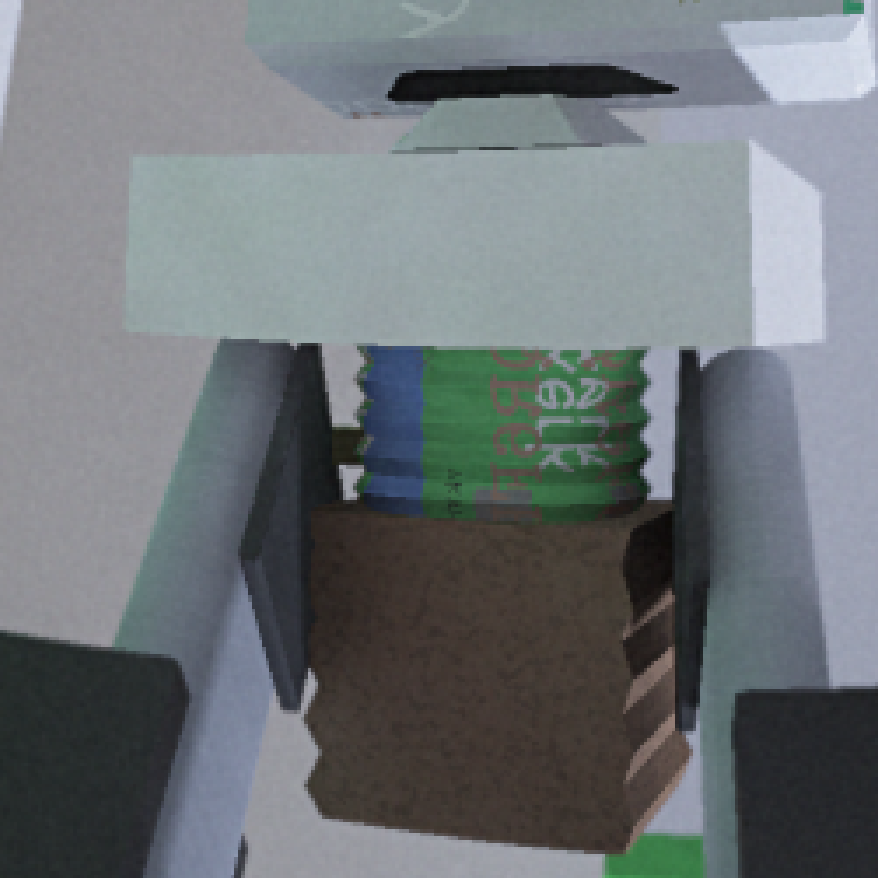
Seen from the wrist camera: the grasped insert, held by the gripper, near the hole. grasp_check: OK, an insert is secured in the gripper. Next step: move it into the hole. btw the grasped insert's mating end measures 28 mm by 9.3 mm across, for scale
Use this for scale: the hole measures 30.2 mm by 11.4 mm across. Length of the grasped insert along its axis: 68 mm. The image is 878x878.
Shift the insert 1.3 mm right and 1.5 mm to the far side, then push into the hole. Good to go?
No. Tilt the insert's rear end 6 degrees to the near side, pivoting on its tip. Roll it 2 degrees clockwise, as seen from its rear end. Then make that move, and push it straight in.
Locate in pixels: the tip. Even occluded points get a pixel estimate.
[504, 102]
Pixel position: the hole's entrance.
[518, 84]
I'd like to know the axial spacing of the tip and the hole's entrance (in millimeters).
2.3
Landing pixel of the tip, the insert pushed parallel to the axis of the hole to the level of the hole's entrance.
[505, 79]
